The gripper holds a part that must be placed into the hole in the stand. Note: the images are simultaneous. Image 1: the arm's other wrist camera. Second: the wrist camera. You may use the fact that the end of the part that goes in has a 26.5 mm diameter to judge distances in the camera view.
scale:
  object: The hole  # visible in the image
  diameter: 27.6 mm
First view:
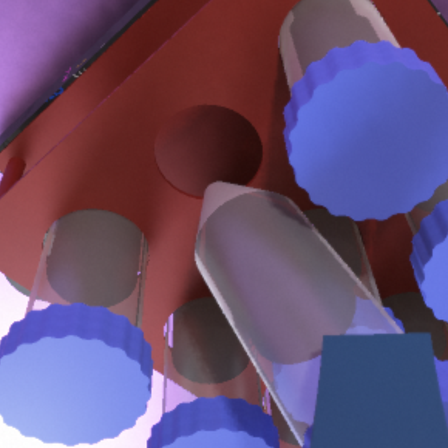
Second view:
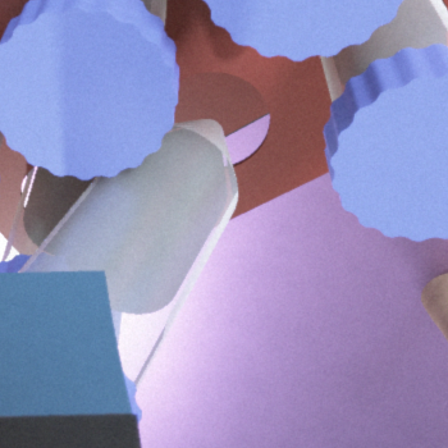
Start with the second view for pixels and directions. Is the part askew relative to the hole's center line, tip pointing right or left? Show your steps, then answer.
Tip at [209, 131]
50 mm back along its center line: [127, 252]
If it were straight, that would be at [210, 272]
The difference has a component of 82.5 px left
At about 5.56 px/mm, that's 82.5 / 5.56 = 14.8 mm
Its rear end leans asin(14.8 / 50) = 17° that way, so its tip points right
Answer: Right
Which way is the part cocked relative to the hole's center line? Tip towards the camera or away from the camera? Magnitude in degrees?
3° away
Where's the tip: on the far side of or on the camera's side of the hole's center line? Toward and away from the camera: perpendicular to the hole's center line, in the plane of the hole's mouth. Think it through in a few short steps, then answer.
The second view: tip at [209, 131], hole at [211, 123]
The first view: tip at [217, 193], hole at [209, 154]
Let g be the gap along the axis, d the offset away from the second view's camera, and s the offset to the right in the second view
s ≈ -0.6 mm
In the second view it looks 1.9 mm out along the axis: 0.5 g + 0.87 d = 1.9
In the first view it looks 9.6 mm out along the axis: 0.46 g - 0.87 d + 0.19 s = 9.6
Solving: g = 12.1 mm, d = -4.8 mm
Answer: Camera's side
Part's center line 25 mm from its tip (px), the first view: [253, 245]
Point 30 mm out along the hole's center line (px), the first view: [211, 215]
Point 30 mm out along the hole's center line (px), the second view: [212, 193]
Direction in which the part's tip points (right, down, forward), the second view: [0.45, -0.50, 0.74]
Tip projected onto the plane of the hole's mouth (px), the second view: [208, 106]
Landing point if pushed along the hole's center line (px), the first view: [216, 169]
